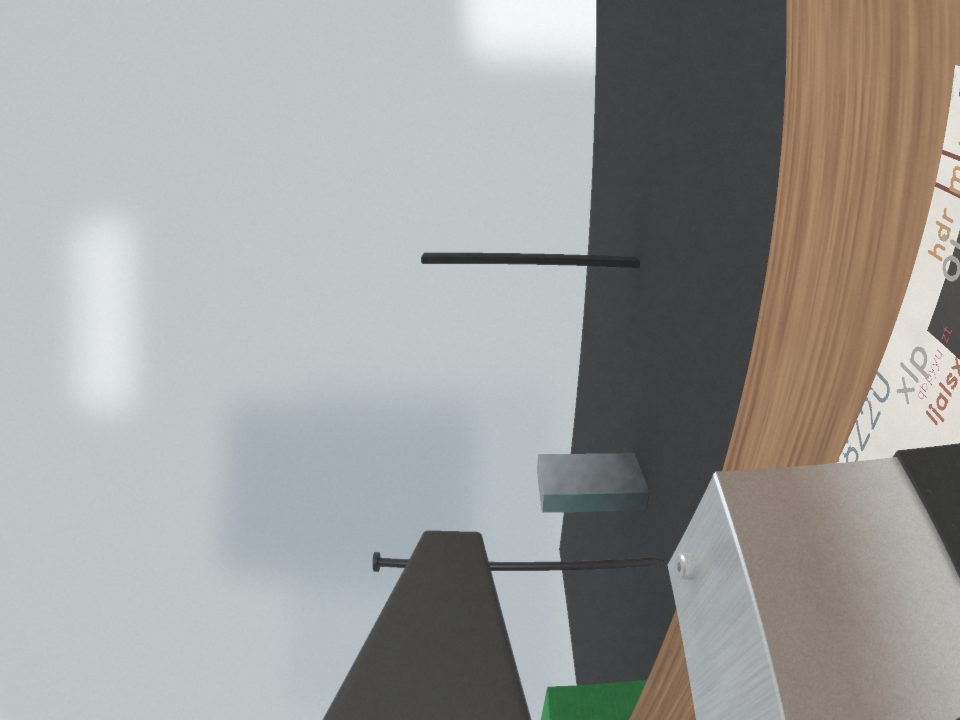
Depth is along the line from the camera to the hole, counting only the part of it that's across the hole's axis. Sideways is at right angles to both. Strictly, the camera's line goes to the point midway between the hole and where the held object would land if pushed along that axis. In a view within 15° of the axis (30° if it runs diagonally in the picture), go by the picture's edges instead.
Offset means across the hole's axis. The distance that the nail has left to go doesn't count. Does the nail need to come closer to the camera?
Yes.
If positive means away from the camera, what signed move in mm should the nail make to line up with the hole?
-2 mm
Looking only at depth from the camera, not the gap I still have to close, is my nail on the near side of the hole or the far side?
It's on the far side.
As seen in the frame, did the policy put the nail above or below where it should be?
Above
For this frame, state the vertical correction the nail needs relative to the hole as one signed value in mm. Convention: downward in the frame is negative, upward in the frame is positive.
-2 mm
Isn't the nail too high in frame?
Yes
